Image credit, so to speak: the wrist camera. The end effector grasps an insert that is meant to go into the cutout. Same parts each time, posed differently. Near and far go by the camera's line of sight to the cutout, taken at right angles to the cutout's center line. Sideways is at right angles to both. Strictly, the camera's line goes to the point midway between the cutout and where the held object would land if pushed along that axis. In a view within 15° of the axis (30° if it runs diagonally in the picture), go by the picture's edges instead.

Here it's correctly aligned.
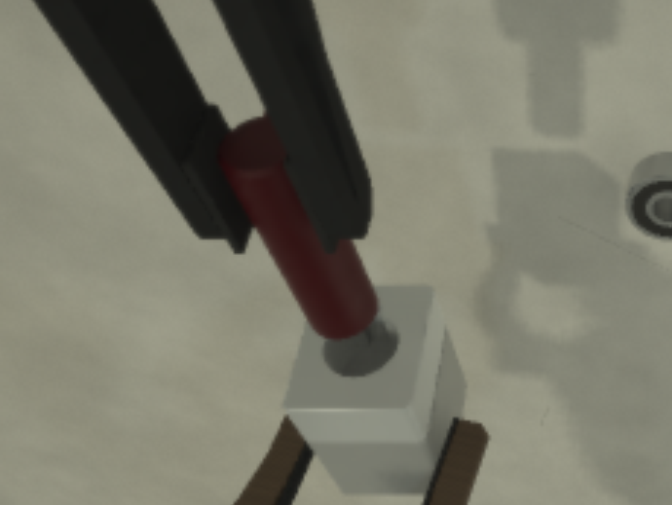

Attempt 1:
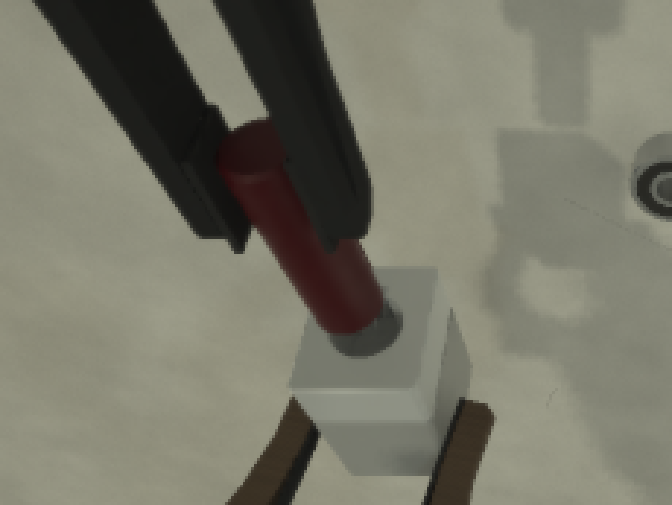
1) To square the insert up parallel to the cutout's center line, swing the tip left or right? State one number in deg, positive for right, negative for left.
-1
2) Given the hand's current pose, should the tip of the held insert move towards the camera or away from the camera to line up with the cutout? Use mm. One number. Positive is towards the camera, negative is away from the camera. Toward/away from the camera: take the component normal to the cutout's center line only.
-1.6
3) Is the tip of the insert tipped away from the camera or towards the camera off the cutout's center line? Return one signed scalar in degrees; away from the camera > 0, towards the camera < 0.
1

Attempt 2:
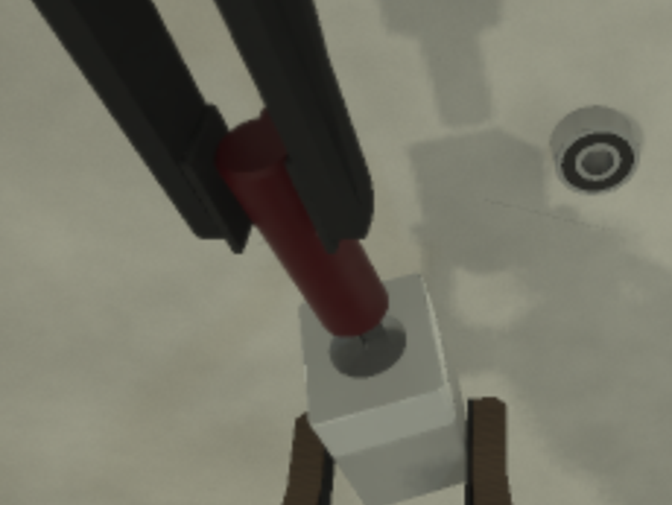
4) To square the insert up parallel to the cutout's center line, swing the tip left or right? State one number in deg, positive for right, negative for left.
-3
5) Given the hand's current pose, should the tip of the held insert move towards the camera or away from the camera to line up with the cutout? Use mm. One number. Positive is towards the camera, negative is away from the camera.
2.8

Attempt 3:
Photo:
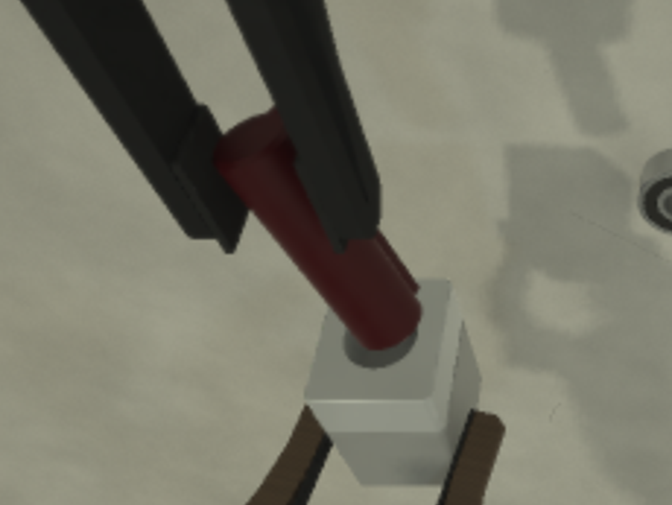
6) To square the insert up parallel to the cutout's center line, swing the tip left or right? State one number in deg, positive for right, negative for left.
-10
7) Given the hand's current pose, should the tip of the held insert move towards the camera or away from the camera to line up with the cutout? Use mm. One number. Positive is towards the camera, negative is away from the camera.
-9.4
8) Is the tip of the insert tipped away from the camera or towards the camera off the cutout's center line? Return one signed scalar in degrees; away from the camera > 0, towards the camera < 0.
-14

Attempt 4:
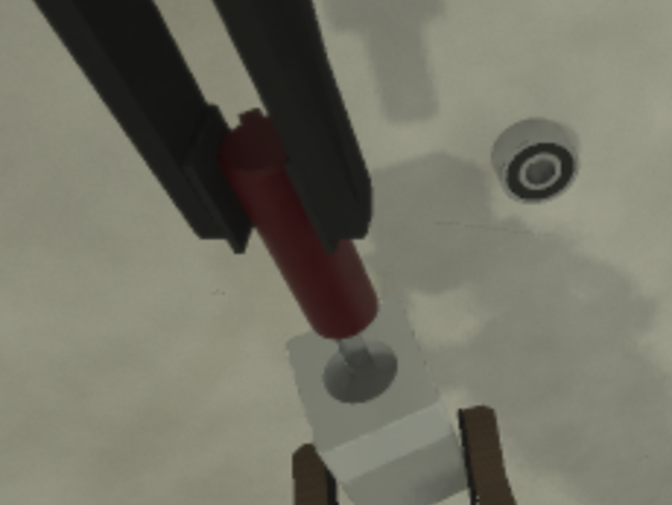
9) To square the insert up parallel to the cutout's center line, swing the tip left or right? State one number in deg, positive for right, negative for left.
0
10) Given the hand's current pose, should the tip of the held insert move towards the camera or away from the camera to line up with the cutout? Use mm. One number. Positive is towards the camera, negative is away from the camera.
1.4
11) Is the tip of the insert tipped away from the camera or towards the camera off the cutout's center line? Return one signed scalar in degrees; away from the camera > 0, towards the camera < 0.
0

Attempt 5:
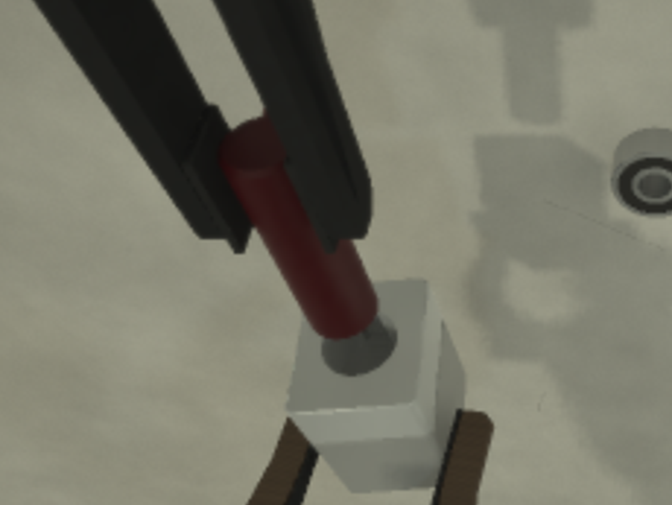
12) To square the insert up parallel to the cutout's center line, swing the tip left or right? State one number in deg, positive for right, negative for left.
2
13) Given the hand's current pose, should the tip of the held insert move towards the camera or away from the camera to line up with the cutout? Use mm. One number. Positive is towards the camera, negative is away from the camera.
0.7
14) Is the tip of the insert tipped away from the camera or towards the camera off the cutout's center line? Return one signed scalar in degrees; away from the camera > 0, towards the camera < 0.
-1

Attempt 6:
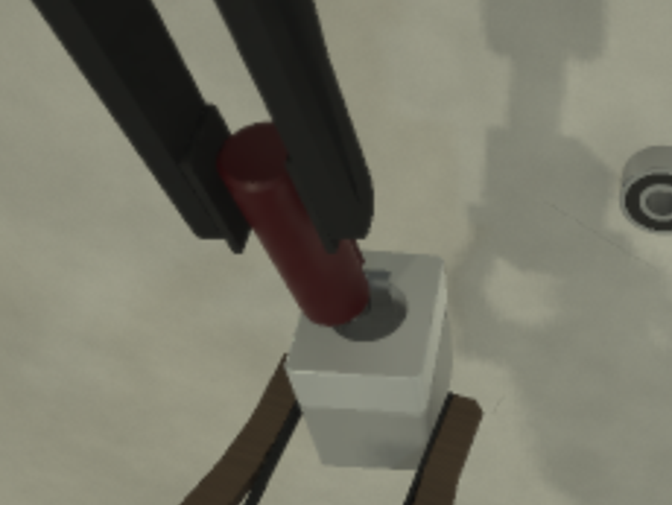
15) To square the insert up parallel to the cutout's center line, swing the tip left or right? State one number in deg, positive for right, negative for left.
-6
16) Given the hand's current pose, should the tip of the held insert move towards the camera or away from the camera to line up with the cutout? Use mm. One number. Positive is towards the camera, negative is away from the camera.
2.5
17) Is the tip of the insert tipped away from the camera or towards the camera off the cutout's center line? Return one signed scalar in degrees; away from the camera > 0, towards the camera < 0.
5

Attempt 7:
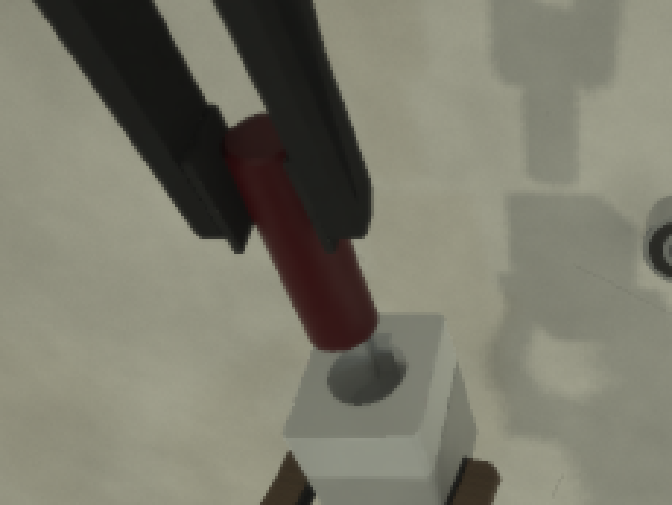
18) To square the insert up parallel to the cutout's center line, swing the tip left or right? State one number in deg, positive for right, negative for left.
0
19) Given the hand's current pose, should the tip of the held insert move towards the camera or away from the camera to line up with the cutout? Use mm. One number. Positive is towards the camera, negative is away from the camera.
6.0
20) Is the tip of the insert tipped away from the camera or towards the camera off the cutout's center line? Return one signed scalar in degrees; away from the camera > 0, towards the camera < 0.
0
